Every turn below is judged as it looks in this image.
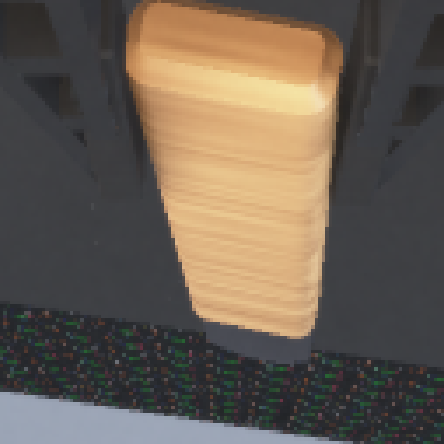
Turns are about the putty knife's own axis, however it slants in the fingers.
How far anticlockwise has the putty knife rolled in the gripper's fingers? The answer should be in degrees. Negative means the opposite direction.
-11.2
